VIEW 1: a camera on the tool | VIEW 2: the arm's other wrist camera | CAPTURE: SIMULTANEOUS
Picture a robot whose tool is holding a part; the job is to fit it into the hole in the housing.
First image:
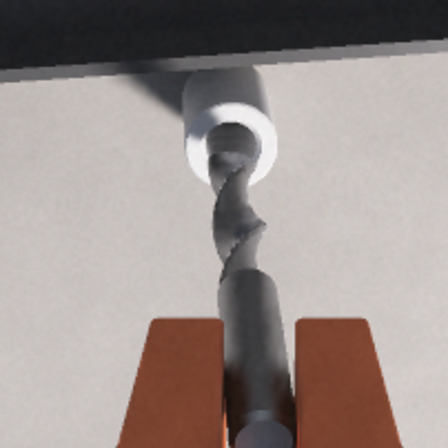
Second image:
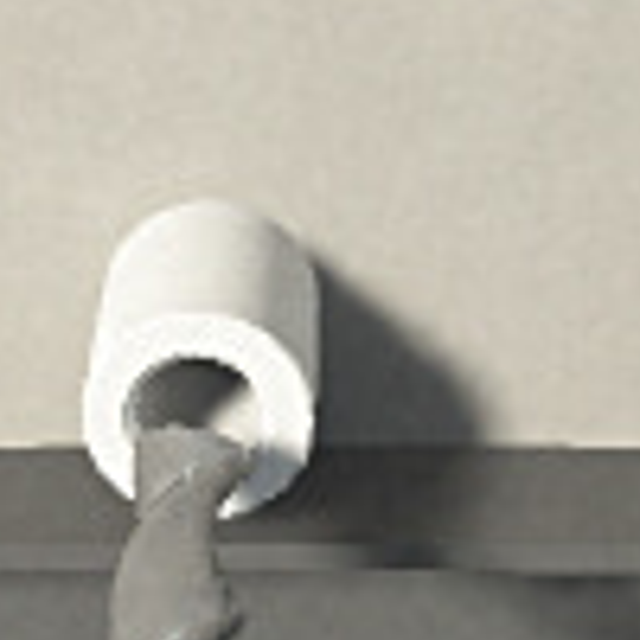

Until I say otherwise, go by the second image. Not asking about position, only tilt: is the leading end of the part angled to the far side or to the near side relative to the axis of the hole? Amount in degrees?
0°
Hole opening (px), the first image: [231, 147]
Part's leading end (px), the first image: [232, 162]
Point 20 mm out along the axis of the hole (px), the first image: [237, 196]
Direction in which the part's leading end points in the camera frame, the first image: [-0.07, -0.60, 0.80]
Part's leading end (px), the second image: [195, 453]
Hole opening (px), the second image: [198, 419]
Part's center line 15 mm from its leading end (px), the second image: [185, 548]
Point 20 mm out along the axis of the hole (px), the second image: [184, 542]
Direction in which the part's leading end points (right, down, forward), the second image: [0.07, -0.61, 0.79]
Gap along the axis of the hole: 0.6 cm
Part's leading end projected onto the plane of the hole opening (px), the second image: [199, 418]
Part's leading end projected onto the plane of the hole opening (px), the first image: [230, 148]
